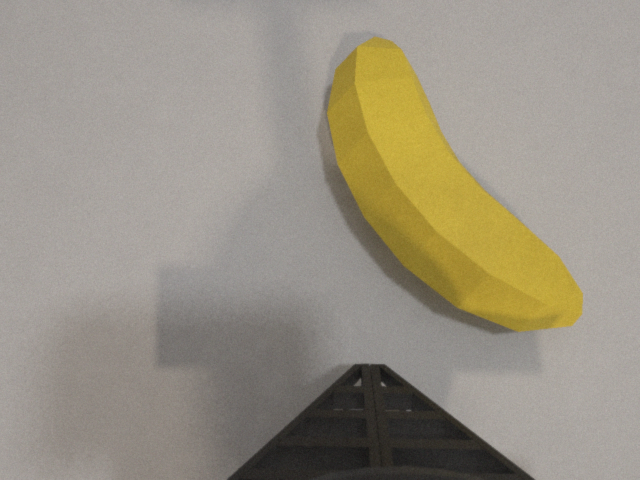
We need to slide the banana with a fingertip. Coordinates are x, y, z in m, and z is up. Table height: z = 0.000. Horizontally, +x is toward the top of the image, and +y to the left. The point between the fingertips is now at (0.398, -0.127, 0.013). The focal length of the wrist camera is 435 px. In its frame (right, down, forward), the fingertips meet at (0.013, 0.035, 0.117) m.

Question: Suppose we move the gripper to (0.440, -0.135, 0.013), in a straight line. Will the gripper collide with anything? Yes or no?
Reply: Yes
